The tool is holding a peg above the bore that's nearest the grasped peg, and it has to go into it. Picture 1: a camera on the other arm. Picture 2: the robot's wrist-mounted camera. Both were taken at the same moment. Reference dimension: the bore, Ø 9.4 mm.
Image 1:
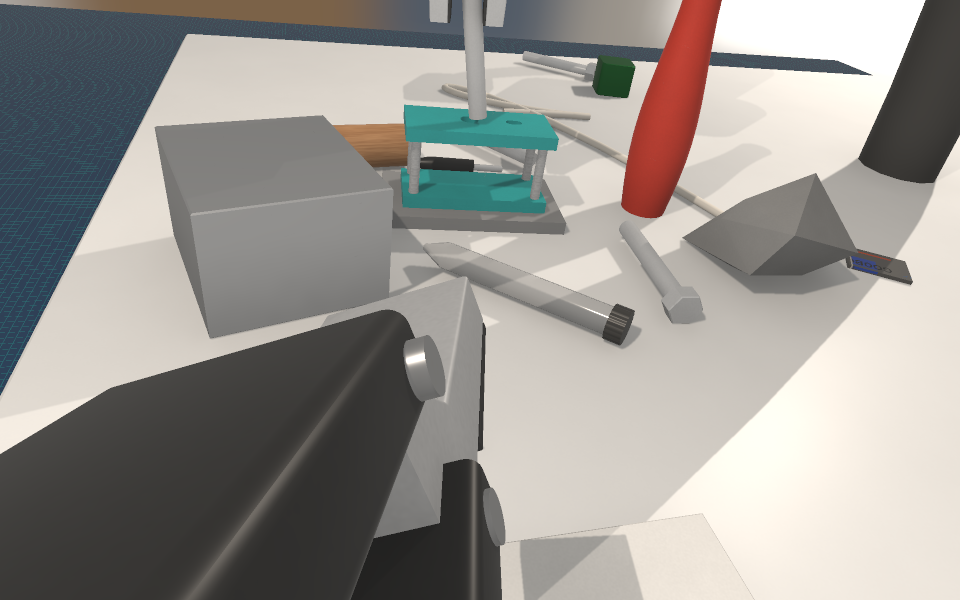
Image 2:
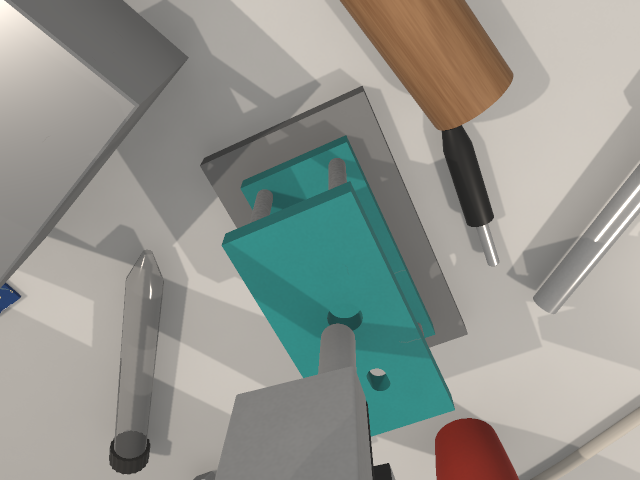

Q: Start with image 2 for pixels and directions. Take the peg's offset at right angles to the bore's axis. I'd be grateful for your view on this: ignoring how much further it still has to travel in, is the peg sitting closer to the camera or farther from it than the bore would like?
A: farther
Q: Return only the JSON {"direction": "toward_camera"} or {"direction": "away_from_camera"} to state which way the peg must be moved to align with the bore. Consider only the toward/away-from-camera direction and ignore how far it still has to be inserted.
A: {"direction": "toward_camera"}
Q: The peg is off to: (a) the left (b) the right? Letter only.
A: a
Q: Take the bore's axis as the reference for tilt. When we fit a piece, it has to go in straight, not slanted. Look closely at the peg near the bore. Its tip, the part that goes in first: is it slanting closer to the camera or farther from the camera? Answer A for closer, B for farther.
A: B
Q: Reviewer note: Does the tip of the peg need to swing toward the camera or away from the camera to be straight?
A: The tip needs to swing 9° toward the camera.
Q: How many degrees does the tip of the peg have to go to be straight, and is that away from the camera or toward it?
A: 9°, toward the camera
